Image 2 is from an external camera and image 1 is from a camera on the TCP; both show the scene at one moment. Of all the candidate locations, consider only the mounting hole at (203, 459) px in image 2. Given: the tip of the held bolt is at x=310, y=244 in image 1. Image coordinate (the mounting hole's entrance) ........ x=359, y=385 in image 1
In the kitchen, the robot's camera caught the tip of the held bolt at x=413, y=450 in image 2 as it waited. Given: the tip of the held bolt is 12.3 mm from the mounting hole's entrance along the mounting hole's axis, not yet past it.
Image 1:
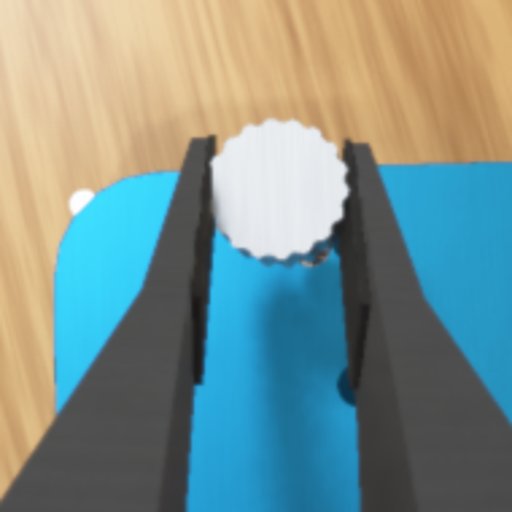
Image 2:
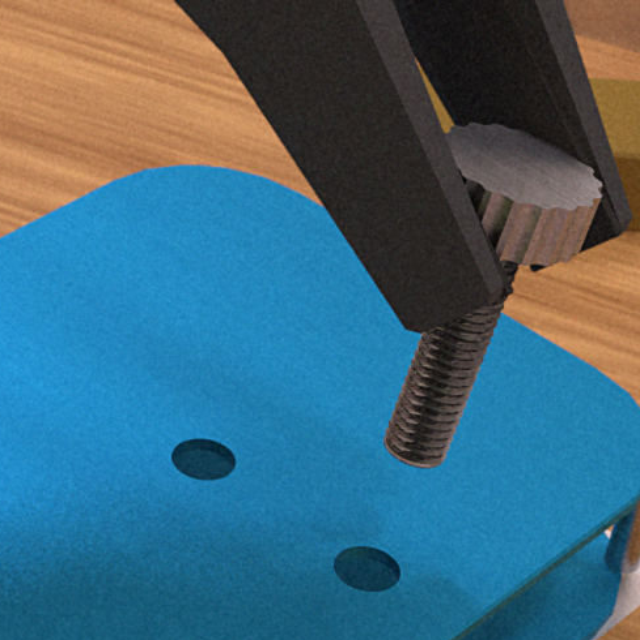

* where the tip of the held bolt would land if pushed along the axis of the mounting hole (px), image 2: x=396, y=526
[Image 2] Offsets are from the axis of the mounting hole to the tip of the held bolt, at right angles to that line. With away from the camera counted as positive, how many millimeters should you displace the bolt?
6.1 mm
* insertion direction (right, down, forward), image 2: [-0.11, 0.75, 0.65]
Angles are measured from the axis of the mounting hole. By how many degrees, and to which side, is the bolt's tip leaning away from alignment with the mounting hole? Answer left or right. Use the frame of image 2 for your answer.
7 degrees, left
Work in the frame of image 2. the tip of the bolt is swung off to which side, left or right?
left
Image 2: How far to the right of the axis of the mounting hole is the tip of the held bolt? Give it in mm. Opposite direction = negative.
25.1
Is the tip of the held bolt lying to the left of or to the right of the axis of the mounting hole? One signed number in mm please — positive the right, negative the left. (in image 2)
25.1
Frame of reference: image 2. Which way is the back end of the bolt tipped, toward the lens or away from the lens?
Away from the lens
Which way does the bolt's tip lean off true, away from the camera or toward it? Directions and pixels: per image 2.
Toward
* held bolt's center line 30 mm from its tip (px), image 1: x=286, y=204
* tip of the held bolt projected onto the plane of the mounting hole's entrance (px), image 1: x=305, y=255
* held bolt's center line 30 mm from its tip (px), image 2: x=493, y=239
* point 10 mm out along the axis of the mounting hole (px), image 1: x=366, y=384
